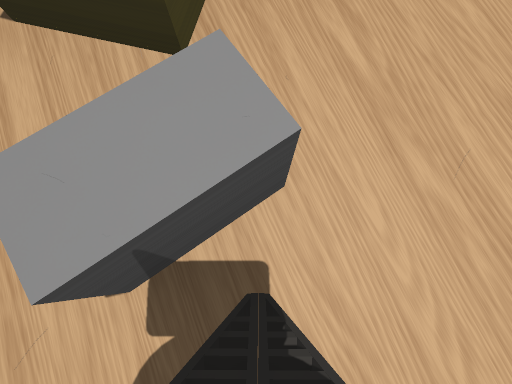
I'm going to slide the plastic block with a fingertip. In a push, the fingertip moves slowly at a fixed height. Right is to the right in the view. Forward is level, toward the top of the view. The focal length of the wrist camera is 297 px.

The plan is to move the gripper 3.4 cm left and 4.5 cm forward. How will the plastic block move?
It slides along with almost no turn.

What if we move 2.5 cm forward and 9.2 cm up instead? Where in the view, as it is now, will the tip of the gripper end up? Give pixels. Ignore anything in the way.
(257, 188)

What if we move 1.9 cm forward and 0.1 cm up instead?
(258, 257)
